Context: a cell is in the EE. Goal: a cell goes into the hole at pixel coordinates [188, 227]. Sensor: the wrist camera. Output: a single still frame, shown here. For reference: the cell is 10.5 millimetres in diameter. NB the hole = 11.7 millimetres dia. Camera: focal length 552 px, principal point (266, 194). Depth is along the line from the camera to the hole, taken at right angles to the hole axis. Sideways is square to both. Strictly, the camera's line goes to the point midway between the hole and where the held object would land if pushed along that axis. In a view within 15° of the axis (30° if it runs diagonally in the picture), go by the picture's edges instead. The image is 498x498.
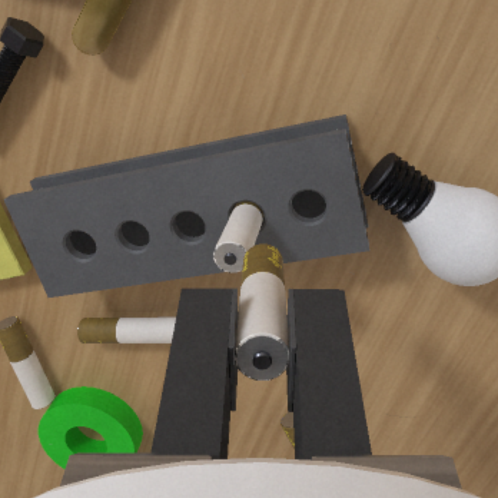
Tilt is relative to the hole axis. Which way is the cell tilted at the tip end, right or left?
Left

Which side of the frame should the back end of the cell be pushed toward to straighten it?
Left

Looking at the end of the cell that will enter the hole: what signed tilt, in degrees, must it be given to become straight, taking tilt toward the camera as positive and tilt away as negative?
9°

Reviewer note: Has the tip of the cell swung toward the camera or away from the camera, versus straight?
The tip has swung 9° away from the camera.

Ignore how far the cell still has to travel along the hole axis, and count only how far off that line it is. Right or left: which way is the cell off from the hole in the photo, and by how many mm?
Right, 24.4 mm

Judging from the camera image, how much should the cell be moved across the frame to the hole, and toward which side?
24.4 mm toward the left

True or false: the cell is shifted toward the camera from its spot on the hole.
True
